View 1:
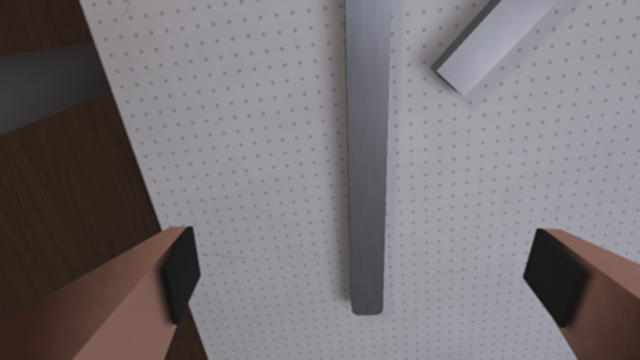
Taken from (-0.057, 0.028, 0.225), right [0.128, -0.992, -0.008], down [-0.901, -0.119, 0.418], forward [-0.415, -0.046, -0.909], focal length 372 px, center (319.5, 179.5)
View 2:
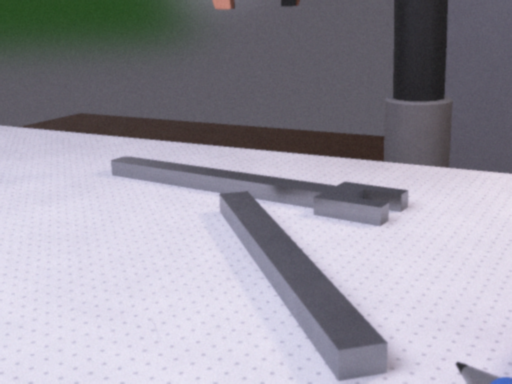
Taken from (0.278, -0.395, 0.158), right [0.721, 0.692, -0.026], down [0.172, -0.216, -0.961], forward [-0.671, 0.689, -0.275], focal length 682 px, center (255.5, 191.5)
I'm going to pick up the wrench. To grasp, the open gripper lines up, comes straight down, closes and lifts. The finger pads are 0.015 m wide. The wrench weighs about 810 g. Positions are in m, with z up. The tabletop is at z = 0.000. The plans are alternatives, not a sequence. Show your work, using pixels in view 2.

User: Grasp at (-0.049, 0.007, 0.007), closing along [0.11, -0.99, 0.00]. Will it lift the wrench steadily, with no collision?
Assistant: Open fingertips: (285, 207) and (341, 182)
Their height above the table: 0.007 m
Way in: clear.
The fingers overlap it by 0.006 m from their tips.
Width at the pads: 0.024 m
Once gripped, the pads press on it about 5° from head-on.
Weight: about 810 g
Center of mass: (250, 185), 0.060 m horizontally from the middle of where it's gripped
That's more twist than the pads can resist.
Answer: No

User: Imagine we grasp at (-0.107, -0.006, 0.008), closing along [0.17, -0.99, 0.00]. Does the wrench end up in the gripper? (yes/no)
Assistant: Open fingertips: (221, 196) and (276, 174)
Their height above the table: 0.008 m
Way in: clear.
The fingers overlap it by 0.006 m from their tips.
Width at the pads: 0.023 m
Once gripped, the pads press on it head-on.
Weight: about 810 g
Center of mass: (250, 185), 0.001 m horizontally from the middle of where it's gripped
The pads can hold that.
Answer: yes

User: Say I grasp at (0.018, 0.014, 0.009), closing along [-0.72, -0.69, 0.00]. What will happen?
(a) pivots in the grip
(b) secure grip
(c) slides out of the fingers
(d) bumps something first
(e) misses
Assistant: Open fingertips: (337, 206) and (449, 204)
Their height above the table: 0.009 m
Way in: a finger hits the wrench at (336, 199).
Answer: d

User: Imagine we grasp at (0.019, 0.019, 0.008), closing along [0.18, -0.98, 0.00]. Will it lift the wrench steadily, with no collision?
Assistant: Open fingertips: (375, 221) and (417, 192)
Their height above the table: 0.008 m
Way in: clear.
The fingers overlap it by 0.006 m from their tips.
Width at the pads: 0.051 m
Once gripped, the pads press on it head-on.
Weight: about 810 g
Center of mass: (250, 185), 0.126 m horizontally from the middle of where it's gripped
That's more twist than the pads can resist.
Answer: No.

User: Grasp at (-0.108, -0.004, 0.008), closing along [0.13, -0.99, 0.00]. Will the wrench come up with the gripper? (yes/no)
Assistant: Open fingertips: (220, 196) and (278, 173)
Their height above the table: 0.008 m
Way in: clear.
The fingers overlap it by 0.006 m from their tips.
Width at the pads: 0.023 m
Once gripped, the pads press on it head-on.
Weight: about 810 g
Center of mass: (250, 185), 0.001 m horizontally from the middle of where it's gripped
The pads can hold that.
Answer: yes
